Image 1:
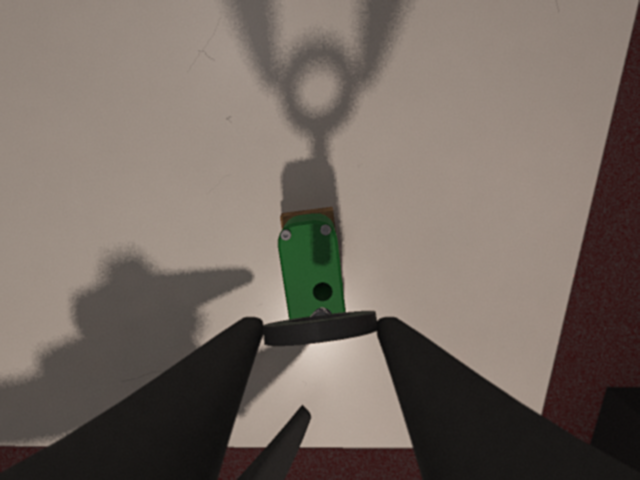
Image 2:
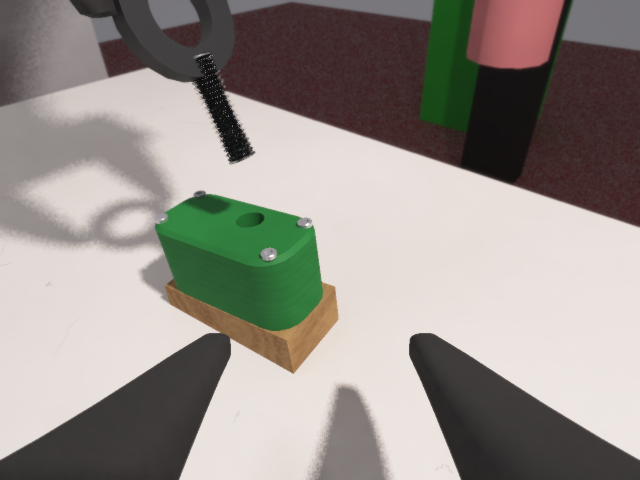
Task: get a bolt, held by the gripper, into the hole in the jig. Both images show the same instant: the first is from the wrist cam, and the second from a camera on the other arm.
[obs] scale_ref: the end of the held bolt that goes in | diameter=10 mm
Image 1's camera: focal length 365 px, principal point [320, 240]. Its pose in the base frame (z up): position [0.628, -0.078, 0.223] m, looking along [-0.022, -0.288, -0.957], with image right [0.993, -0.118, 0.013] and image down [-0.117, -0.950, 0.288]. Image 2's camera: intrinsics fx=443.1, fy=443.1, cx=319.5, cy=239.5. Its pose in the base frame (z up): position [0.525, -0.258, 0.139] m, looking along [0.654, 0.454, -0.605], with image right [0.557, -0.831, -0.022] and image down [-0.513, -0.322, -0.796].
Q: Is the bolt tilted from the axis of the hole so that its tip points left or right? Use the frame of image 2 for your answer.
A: Right
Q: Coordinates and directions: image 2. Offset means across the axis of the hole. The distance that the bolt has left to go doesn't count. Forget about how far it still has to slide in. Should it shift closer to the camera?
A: No
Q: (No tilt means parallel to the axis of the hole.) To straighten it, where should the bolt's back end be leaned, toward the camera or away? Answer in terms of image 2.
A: It should be leaned toward the camera.
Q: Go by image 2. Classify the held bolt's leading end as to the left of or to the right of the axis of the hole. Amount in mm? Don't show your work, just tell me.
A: 2.1 mm right
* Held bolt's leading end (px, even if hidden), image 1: [322, 318]
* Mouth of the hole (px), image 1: [322, 291]
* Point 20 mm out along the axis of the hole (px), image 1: [322, 305]
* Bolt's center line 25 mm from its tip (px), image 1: [321, 322]
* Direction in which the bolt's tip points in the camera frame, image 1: [0.02, 0.15, 0.99]
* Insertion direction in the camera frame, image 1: [0.00, -0.19, 0.98]
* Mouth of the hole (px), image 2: [250, 219]
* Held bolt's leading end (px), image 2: [242, 158]
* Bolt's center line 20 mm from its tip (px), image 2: [216, 100]
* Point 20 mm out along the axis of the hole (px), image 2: [239, 170]
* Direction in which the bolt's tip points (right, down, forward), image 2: [0.37, 0.87, 0.34]
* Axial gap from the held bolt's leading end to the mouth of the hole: 25.4 mm
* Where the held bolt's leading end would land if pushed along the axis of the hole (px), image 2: [256, 223]
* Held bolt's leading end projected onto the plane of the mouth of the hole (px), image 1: [322, 298]
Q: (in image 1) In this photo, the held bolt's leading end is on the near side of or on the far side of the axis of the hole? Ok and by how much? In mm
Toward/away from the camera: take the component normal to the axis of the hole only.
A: 3.9 mm to the far side
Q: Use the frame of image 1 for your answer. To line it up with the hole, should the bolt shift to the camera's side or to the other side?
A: the camera's side
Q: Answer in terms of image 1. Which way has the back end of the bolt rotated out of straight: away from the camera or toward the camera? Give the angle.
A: Toward the camera, 20°
